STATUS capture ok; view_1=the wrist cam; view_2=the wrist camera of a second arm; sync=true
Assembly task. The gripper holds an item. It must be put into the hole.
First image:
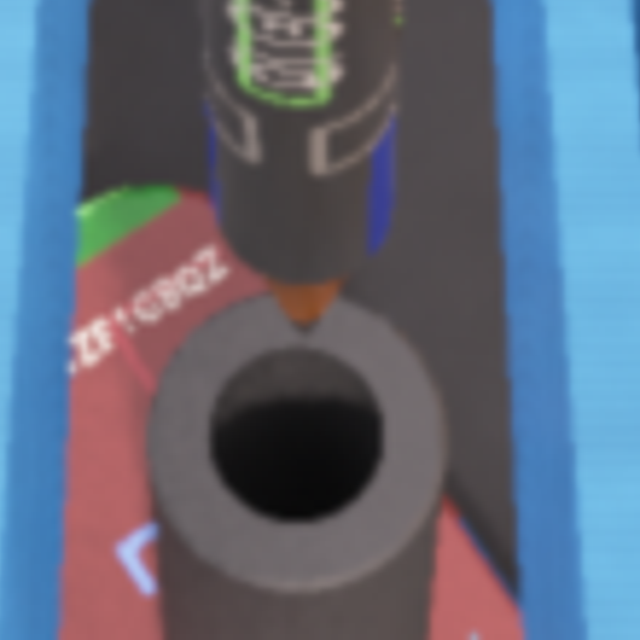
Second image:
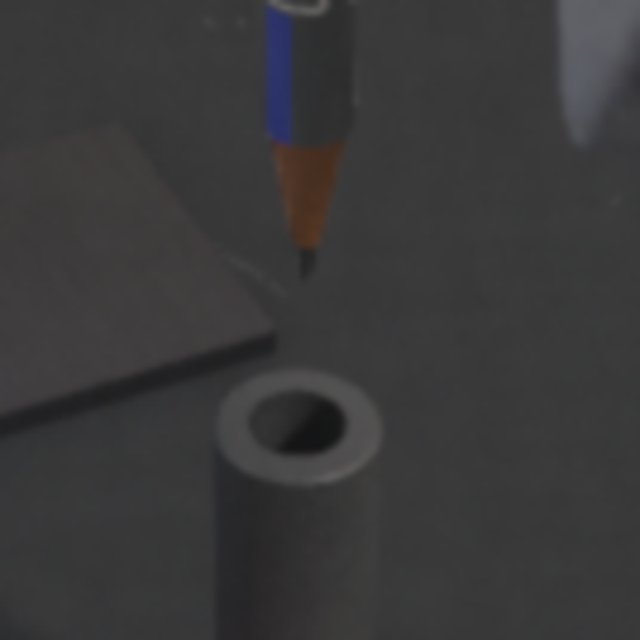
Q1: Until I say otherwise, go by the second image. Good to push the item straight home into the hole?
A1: Yes. It's lined up and straight, so guide it straight in.

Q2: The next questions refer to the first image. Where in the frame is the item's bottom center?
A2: (304, 327)

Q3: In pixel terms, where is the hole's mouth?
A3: (296, 434)

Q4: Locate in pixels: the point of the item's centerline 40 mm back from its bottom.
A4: (301, 35)

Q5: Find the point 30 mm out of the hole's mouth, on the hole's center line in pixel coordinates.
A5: (297, 252)

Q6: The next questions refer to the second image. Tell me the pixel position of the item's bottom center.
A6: (305, 277)

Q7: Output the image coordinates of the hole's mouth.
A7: (297, 423)

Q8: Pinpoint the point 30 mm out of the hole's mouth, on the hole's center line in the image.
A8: (302, 190)

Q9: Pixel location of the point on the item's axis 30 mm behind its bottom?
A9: (310, 25)

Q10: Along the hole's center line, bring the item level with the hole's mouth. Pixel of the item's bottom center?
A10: (302, 422)

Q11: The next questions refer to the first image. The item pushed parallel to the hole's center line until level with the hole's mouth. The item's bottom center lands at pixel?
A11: (303, 438)
